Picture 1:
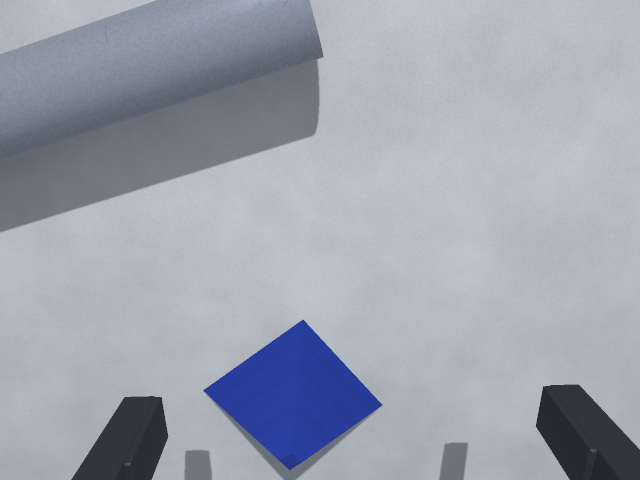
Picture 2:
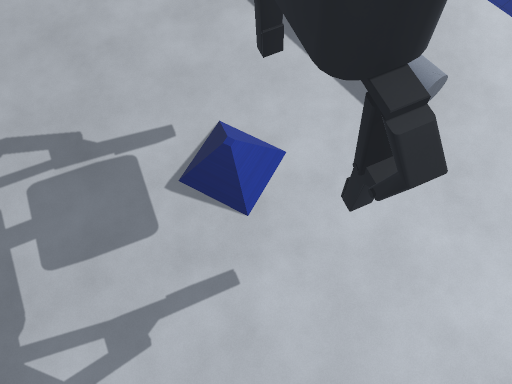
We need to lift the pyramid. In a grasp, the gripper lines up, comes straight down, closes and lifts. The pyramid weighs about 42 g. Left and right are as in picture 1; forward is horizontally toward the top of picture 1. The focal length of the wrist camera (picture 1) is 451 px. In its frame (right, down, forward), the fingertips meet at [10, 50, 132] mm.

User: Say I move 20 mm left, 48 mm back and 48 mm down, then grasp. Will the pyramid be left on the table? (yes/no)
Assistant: yes
